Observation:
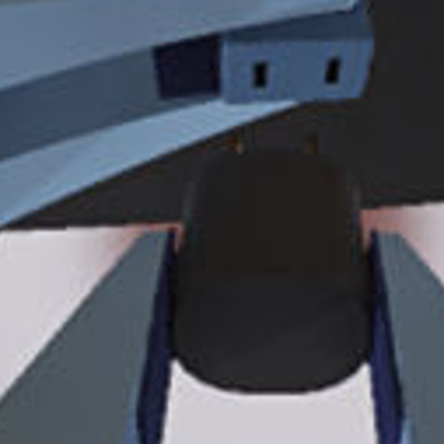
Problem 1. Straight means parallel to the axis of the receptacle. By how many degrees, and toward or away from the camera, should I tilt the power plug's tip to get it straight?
29 degrees, toward the camera.
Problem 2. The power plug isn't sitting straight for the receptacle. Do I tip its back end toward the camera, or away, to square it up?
Away
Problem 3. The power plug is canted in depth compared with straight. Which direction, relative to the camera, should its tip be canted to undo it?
Toward the camera
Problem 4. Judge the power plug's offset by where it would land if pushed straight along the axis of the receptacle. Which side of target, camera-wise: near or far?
Far.
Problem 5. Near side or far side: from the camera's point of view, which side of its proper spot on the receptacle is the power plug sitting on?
Far side
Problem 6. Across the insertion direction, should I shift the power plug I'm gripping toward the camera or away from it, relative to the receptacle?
I should shift it toward the camera.
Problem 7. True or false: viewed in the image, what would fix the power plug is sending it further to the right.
True
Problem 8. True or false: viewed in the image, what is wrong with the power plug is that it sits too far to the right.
False
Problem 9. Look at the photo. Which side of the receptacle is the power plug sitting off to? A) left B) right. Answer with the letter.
A
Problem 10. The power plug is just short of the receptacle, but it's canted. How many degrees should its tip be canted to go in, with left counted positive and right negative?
+3°
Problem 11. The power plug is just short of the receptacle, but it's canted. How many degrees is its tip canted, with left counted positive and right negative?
-3°
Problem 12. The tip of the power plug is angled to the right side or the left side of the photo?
It is angled to the right side.
